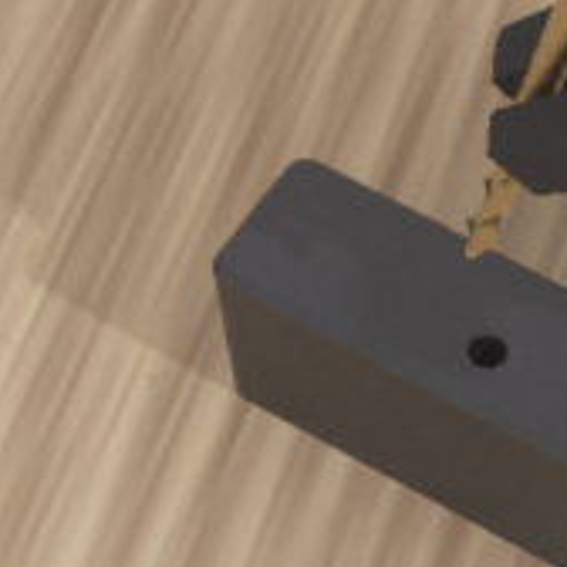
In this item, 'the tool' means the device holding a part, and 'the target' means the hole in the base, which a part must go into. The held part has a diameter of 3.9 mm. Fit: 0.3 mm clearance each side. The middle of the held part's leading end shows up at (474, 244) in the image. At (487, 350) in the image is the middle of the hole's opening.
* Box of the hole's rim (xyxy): [469, 334, 506, 365]
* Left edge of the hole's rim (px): (468, 351)
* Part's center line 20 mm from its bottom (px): (510, 159)
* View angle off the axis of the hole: 31°
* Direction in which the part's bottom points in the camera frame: [-0.20, 0.45, 0.87]
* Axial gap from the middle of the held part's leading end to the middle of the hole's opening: 21.0 mm
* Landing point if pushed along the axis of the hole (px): (481, 343)
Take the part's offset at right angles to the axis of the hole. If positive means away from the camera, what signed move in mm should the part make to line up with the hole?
-0.9 mm
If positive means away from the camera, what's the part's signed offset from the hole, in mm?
+0.9 mm
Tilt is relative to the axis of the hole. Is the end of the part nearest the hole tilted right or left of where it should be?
left
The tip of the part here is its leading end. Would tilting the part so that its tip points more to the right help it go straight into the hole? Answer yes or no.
yes
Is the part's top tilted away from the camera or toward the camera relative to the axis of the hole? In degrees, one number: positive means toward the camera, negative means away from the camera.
7
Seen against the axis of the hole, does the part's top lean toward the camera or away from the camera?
Toward
